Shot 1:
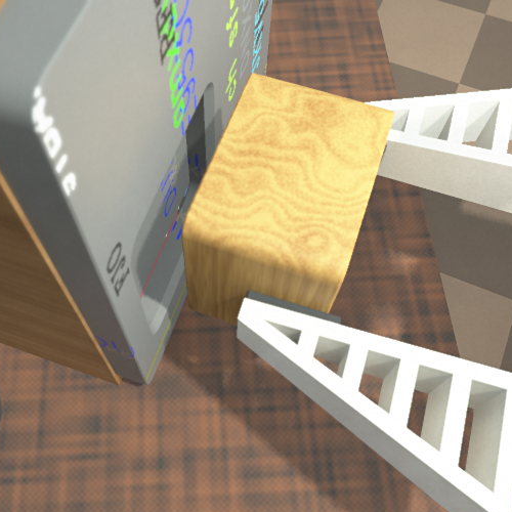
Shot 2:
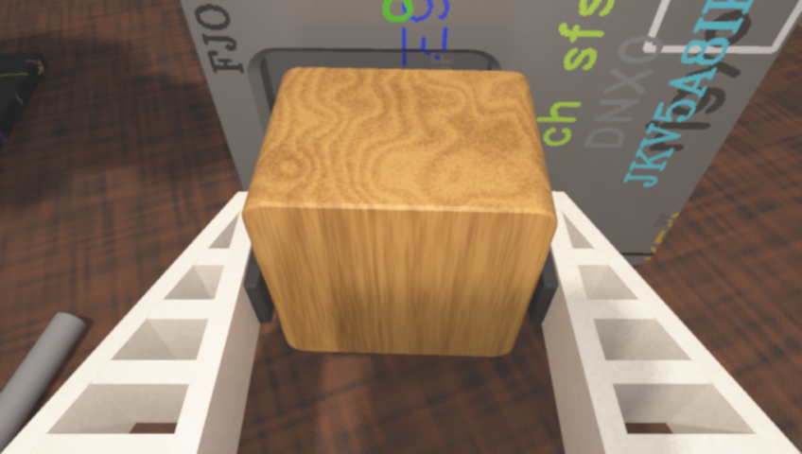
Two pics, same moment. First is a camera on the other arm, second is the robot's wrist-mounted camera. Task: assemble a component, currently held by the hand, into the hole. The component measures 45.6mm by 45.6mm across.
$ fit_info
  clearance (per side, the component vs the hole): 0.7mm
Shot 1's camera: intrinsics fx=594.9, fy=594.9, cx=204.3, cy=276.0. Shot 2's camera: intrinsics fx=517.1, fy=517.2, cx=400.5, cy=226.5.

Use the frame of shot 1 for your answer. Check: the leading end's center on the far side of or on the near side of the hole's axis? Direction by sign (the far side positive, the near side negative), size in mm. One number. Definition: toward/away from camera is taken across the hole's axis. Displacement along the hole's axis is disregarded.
-0.3

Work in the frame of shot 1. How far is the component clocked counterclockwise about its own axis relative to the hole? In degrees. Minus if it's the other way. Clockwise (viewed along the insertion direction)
0
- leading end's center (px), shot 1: [218, 198]
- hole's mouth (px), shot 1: [181, 217]
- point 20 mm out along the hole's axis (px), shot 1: [257, 240]
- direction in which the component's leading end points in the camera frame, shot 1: [-0.93, -0.31, 0.17]
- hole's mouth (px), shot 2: [378, 149]
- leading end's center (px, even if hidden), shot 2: [404, 161]
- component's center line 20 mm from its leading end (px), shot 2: [401, 234]
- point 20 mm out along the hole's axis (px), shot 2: [373, 215]
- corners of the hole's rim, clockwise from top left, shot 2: [253, 56], [495, 59], [470, 218], [292, 216]
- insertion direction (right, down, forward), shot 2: [0.02, -0.77, 0.64]
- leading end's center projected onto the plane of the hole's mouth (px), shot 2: [404, 137]
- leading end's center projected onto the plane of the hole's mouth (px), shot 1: [188, 190]

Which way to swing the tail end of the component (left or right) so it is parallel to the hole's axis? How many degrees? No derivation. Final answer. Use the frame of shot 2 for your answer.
1° right
